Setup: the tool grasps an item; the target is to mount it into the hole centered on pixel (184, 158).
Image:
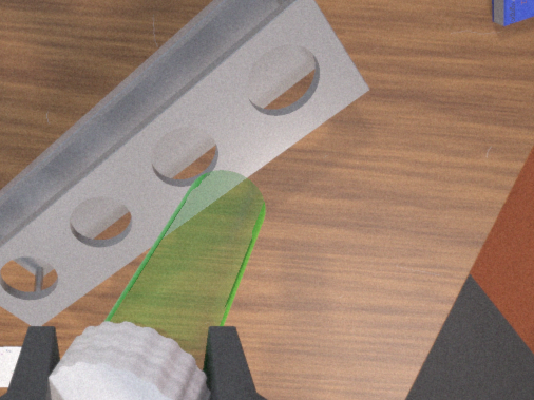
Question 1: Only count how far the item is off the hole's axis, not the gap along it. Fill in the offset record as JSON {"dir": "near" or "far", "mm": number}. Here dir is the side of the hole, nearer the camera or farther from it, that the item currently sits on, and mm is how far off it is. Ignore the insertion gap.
{"dir": "near", "mm": 19.1}

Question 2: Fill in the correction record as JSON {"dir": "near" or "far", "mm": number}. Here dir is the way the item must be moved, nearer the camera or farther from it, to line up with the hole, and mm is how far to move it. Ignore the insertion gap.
{"dir": "far", "mm": 19.1}

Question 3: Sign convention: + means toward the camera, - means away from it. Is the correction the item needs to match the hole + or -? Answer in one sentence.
The correction is -.

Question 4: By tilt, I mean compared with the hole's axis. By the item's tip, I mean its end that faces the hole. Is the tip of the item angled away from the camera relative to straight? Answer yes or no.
yes

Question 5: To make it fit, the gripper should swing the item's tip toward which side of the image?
Left

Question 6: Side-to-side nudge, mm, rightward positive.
-9.2 mm

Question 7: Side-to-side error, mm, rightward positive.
9.2 mm

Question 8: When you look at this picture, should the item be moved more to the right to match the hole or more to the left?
left
